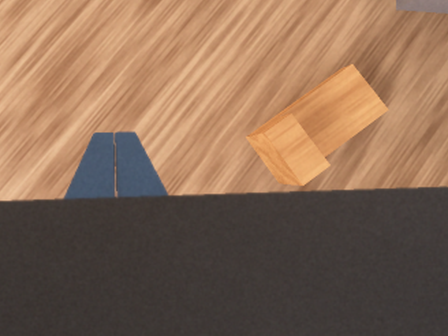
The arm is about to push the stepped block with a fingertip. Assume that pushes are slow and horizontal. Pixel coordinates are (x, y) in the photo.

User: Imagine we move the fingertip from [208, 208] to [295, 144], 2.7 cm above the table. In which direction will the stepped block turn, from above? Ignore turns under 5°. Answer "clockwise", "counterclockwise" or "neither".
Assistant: neither
